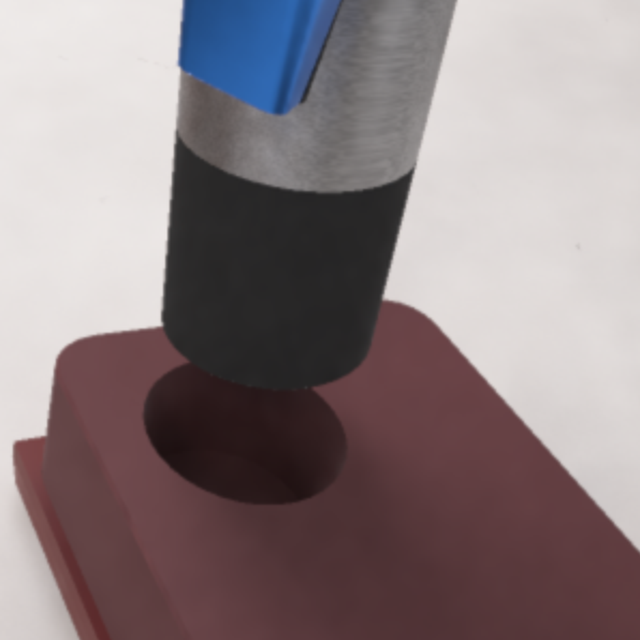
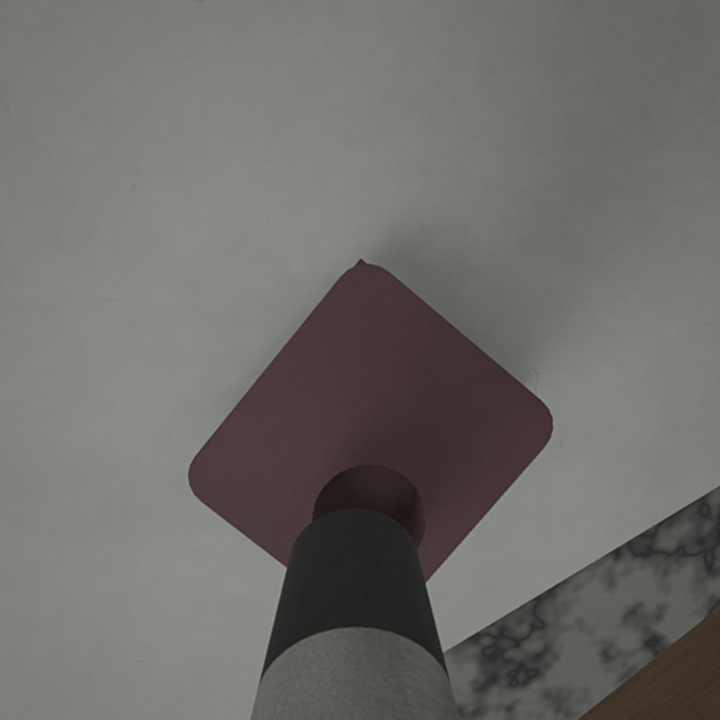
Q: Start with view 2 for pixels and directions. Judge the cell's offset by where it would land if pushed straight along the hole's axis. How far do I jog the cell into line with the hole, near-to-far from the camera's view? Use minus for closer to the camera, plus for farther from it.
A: -2.7 mm
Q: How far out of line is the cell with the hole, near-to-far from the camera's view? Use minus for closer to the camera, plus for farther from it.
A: +2.7 mm
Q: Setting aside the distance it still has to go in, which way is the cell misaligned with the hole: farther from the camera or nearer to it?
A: Farther
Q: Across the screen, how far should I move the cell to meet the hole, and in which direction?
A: 4.4 mm to the right
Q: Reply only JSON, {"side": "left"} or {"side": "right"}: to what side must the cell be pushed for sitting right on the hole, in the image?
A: {"side": "right"}
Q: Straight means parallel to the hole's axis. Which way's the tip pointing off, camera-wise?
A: Toward the camera.
